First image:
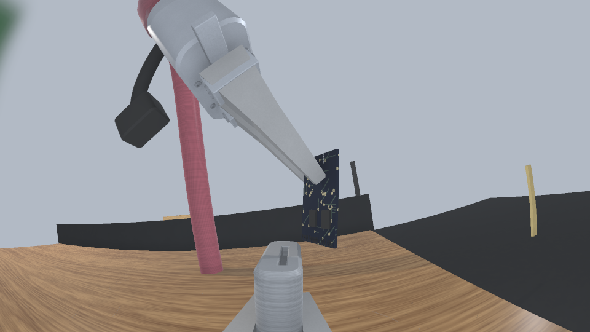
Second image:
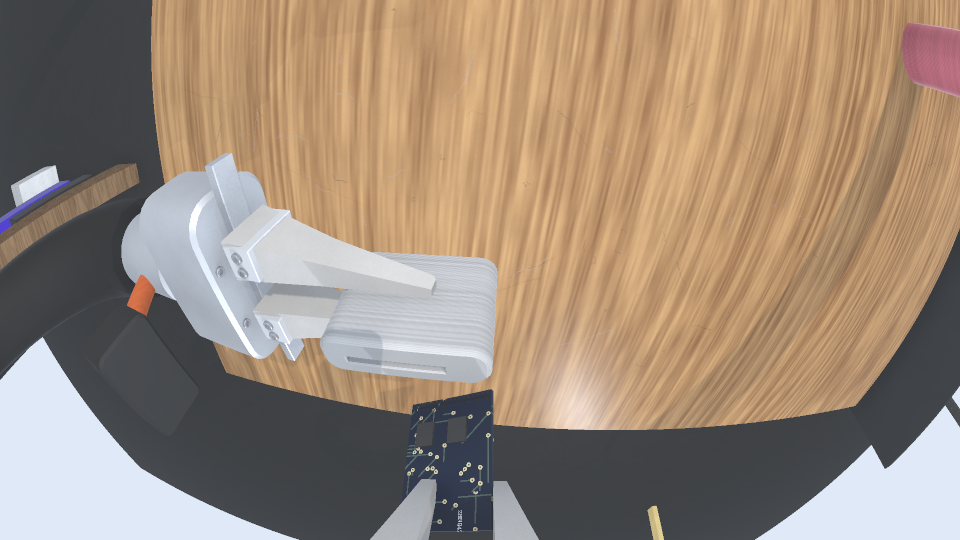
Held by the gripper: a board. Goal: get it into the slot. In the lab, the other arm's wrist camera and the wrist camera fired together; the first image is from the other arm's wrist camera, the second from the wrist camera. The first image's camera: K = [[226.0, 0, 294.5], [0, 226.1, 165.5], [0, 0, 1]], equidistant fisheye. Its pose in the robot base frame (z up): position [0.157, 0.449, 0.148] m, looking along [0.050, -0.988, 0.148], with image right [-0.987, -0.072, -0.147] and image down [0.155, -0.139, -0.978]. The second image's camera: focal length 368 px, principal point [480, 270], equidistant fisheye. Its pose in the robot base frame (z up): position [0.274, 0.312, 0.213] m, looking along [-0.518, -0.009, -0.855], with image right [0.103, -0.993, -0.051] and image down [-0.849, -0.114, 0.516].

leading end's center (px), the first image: [317, 244]
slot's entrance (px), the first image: [284, 253]
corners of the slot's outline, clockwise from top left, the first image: [282, 246], [288, 246], [286, 264], [277, 264]
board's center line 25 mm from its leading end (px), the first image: [318, 201]
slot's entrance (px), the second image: [393, 365]
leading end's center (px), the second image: [451, 398]
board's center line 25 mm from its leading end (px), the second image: [447, 457]
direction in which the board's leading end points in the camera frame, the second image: [0.01, -0.67, 0.74]
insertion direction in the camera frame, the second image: [0.07, -0.63, 0.77]
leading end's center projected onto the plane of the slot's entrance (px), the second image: [451, 396]
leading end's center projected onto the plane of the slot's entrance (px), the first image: [317, 245]
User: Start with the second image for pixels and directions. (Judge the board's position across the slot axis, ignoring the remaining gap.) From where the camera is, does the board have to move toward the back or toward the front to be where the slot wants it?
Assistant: front
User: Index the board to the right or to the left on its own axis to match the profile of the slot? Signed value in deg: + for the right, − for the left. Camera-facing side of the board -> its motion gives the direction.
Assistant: +27
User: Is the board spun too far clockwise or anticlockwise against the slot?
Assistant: anticlockwise
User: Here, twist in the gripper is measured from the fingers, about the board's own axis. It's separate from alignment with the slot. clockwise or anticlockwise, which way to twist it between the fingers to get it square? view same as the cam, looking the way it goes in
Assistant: clockwise
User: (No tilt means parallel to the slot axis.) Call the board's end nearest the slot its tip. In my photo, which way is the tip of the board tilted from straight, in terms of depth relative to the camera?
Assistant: Toward the camera
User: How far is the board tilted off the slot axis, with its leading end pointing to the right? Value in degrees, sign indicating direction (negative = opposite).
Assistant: -3
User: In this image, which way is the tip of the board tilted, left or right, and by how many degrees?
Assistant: Left, 3 degrees
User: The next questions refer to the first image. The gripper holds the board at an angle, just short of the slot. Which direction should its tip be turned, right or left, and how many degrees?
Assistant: Right, 2 degrees
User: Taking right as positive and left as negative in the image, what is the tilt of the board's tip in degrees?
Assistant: -2°
